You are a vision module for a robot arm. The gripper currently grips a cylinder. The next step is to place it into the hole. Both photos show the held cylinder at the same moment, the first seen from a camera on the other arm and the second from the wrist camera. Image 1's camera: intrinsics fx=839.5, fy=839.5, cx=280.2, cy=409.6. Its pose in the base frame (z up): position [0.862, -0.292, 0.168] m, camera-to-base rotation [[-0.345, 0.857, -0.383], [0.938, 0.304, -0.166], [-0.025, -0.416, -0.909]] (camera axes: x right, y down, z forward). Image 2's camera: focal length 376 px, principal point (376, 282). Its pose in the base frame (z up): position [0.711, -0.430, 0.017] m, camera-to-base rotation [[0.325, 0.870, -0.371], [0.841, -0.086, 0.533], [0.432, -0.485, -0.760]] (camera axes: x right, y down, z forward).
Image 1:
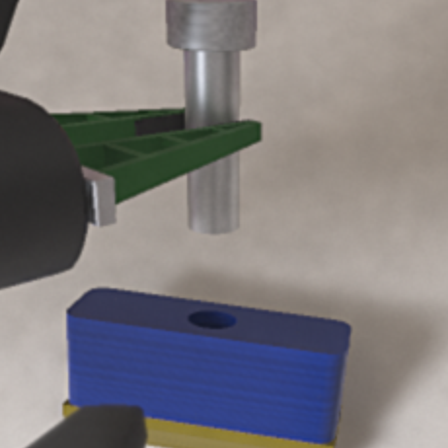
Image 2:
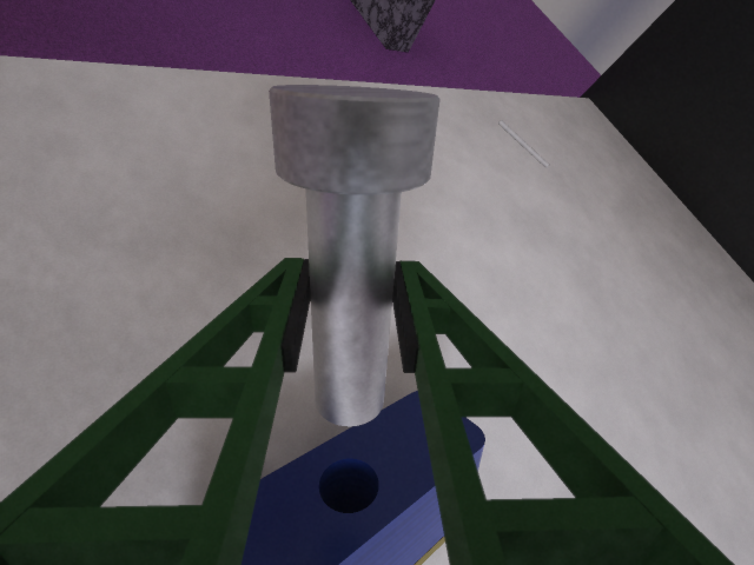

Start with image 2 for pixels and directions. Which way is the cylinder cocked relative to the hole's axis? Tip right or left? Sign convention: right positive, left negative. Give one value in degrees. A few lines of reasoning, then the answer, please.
Tip at (349, 397)
50 mm back along its center line: (353, 222)
If it were straight, that would be at (353, 216)
The difference has a component of 0.5 px left
At about 4.83 px/mm, that's 0.5 / 4.83 = 0.1 mm
Its rear end leans asin(0.1 / 50) = 0° that way
Final answer: 0
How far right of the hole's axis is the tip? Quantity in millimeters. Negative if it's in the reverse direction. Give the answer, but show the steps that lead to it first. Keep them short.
Tip at (349, 397), hole at (349, 483)
Gap along the axis ≈ 36.3 mm
Pushed straight in, it lands at (347, 488)
Its miss has a component of 1.2 px left
Scale that way ≈ 3.22 px/mm
Offset = 1.2 / 3.22 = 0.4 mm
Final answer: -0.4
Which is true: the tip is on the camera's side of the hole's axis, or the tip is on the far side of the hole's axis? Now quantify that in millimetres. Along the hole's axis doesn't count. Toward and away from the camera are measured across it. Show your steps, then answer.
Image 2: tip at (349, 397), hole at (349, 483)
Image 1: tip at (213, 225), hole at (212, 319)
Let g be the gap along the axis, d the offset away from image 2's camera, and s the offset to the right in image 2
s ≈ -0.4 mm
In image 2 it looks 20.4 mm out along the axis: 0.59 g + 0.8 d = 20.4
In image 1 it looks 33.4 mm out along the axis: 0.93 g + 0.24 d - 0.28 s = 33.4
Solving: g = 36.1 mm, d = -1.1 mm
Final answer: 1.1 mm to the camera's side
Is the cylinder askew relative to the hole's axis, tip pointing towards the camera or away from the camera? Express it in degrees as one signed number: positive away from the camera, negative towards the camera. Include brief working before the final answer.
Tip at (349, 397)
50 mm back along its center line: (353, 222)
If it were straight, that would be at (353, 216)
The difference has a component of 5.4 px towards the camera
At about 1.33 px/mm, that's 5.4 / 1.33 = 4.1 mm
Its rear end leans asin(4.1 / 50) = 5° that way, so its tip points away from the camera
Final answer: +5
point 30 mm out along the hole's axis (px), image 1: (216, 242)
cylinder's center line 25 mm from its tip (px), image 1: (213, 155)
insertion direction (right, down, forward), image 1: [-0.09, 0.88, 0.46]
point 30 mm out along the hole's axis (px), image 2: (350, 411)
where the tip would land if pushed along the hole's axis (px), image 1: (208, 319)
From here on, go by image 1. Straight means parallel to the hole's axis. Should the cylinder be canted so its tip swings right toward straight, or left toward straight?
Left
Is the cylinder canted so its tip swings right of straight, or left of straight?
Right
